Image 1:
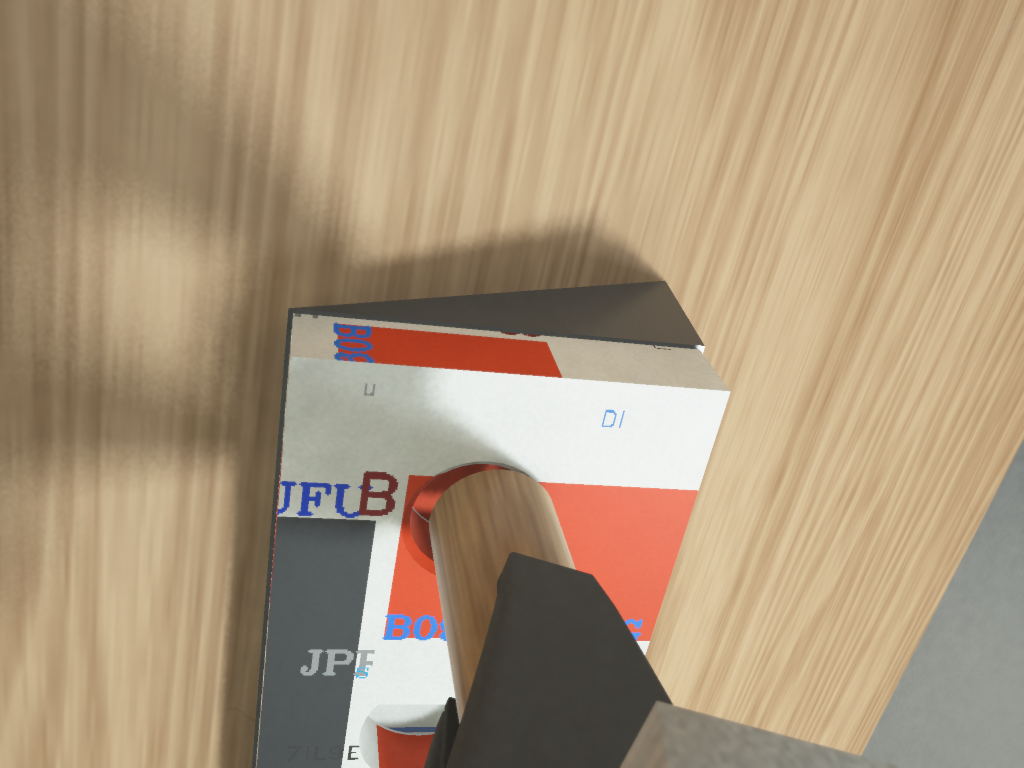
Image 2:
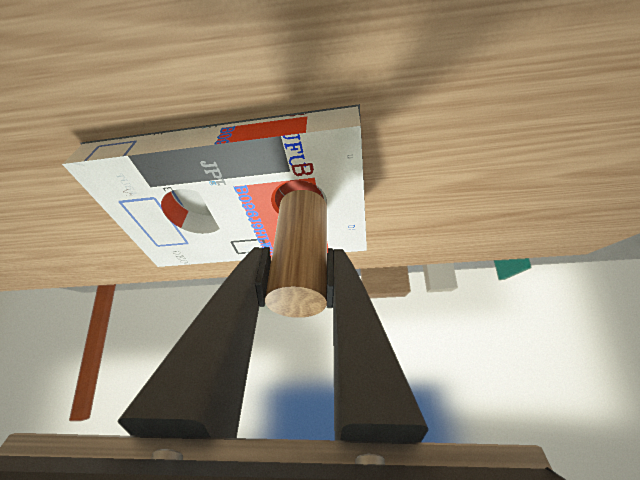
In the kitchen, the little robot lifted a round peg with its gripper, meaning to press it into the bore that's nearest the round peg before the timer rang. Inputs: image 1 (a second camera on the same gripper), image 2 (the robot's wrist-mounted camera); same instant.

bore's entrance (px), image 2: (299, 202)
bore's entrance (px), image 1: (476, 523)
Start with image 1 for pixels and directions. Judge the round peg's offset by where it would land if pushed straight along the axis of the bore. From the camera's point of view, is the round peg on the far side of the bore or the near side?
The near side
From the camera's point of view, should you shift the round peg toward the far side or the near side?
The far side
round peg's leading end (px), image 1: (492, 522)
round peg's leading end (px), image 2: (303, 208)
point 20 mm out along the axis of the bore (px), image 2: (296, 236)
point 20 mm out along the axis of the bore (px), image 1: (495, 605)
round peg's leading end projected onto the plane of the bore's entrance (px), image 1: (490, 516)
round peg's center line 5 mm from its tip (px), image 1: (496, 541)
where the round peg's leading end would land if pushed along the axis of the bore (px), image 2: (303, 205)
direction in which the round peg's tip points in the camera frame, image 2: [0.02, -0.75, 0.66]
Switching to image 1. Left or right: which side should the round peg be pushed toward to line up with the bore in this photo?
left
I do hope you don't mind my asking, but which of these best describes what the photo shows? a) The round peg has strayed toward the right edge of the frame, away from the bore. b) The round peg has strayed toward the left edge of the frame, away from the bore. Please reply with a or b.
a
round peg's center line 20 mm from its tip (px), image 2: (300, 242)
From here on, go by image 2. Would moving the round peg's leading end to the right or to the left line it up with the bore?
left
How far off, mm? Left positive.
-2.1 mm
